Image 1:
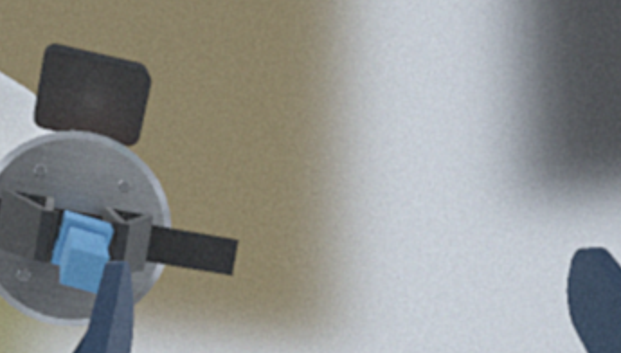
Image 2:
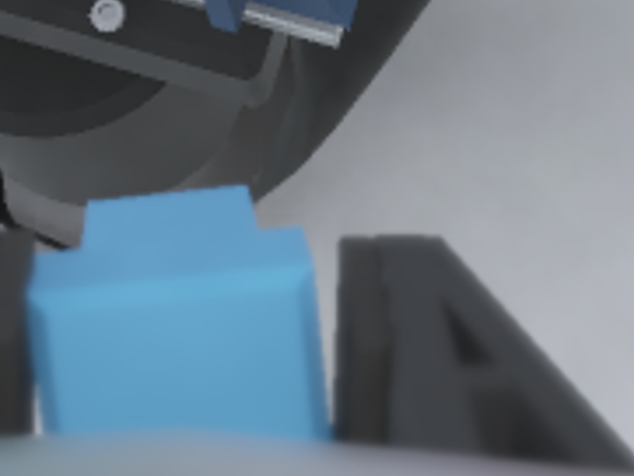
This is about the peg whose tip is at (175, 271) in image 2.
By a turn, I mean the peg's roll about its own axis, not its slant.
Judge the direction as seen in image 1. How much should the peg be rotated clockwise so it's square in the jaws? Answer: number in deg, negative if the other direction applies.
-7.2
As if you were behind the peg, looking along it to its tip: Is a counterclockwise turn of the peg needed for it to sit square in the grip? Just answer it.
No
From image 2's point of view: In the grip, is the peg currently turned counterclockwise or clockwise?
Counterclockwise
